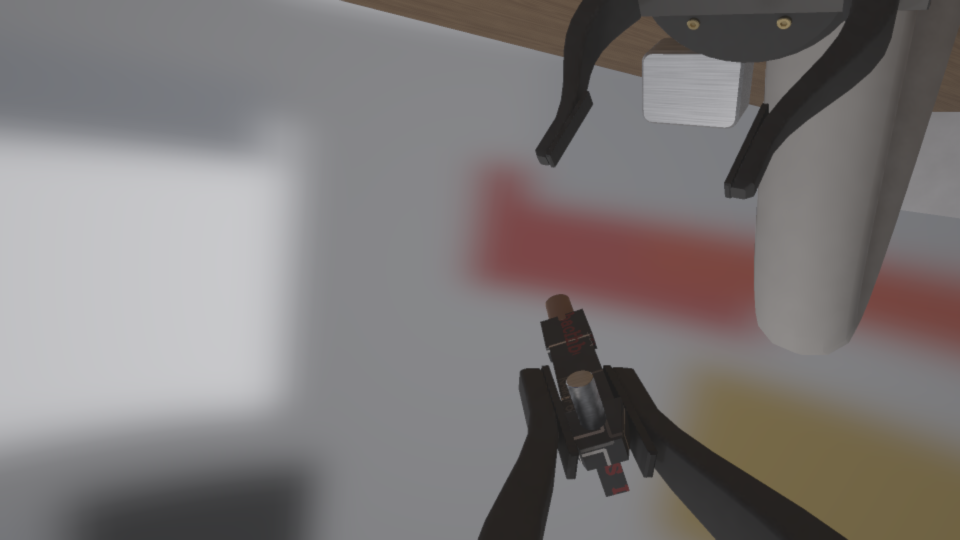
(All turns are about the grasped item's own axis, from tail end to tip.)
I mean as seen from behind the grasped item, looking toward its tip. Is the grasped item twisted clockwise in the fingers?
no
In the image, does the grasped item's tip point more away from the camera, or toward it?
away
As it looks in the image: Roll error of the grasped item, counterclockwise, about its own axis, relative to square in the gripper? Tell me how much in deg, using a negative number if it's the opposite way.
21
